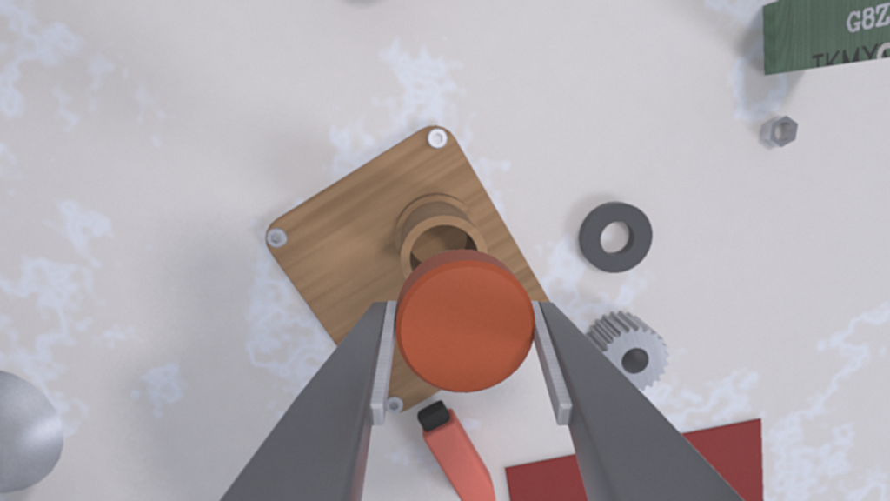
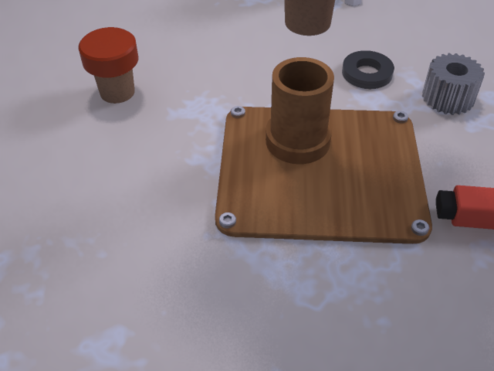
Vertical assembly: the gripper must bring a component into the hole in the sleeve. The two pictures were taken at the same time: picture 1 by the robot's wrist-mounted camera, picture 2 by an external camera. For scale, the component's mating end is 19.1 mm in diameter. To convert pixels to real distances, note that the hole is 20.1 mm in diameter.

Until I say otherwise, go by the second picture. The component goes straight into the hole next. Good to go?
Yes. It's lined up and straight, so slide it straight in.
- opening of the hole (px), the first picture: (444, 258)
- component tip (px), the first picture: (452, 284)
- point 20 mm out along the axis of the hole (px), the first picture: (450, 277)
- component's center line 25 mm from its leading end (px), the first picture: (464, 321)
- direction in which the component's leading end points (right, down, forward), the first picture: [-0.06, -0.22, 0.97]
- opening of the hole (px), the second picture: (303, 75)
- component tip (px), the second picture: (307, 22)
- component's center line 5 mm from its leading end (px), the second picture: (308, 10)
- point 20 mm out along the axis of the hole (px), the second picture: (306, 33)
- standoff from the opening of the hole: 25.1 mm
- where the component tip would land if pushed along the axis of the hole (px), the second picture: (303, 75)
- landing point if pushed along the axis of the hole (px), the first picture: (444, 259)
